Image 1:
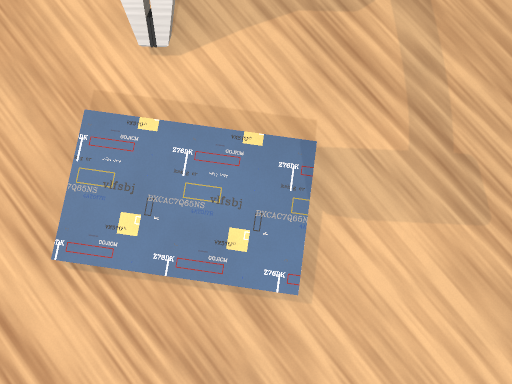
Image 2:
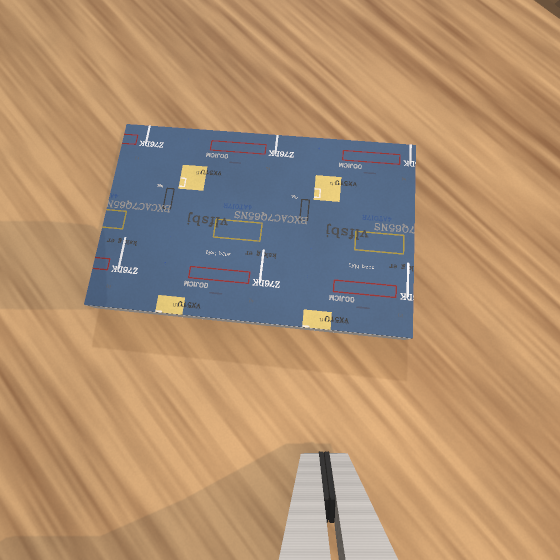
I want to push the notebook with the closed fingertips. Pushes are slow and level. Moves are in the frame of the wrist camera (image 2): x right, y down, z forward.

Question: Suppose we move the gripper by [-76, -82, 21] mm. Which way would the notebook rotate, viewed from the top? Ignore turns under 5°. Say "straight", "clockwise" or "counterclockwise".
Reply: clockwise
